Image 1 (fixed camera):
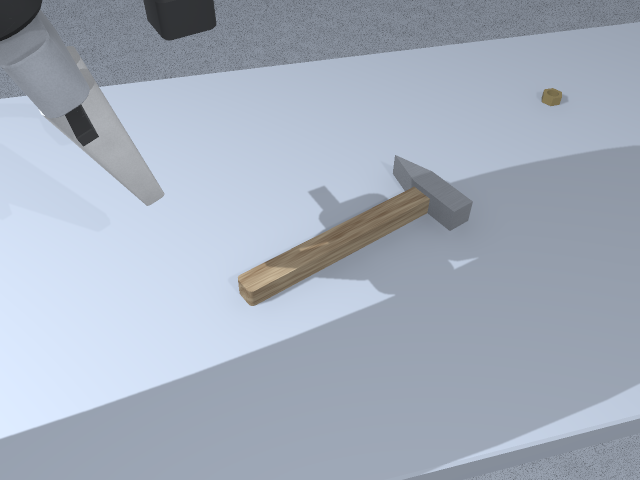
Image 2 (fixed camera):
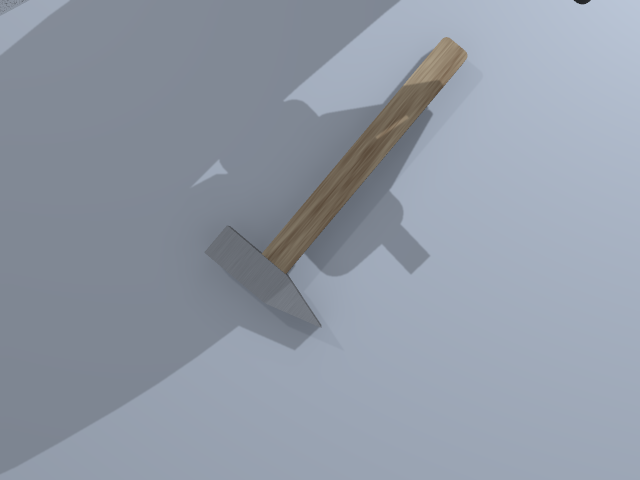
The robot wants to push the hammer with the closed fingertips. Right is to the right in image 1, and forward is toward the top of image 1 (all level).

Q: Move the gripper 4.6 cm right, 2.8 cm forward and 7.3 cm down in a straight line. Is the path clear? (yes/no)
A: yes
